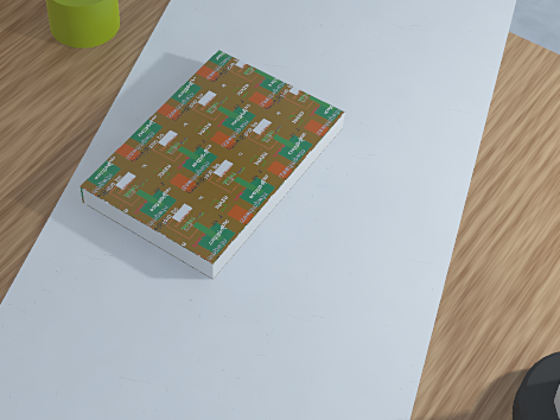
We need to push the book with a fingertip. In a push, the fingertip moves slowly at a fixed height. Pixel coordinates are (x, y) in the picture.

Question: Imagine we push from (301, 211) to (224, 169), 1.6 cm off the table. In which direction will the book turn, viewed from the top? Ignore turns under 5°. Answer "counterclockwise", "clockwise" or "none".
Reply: clockwise
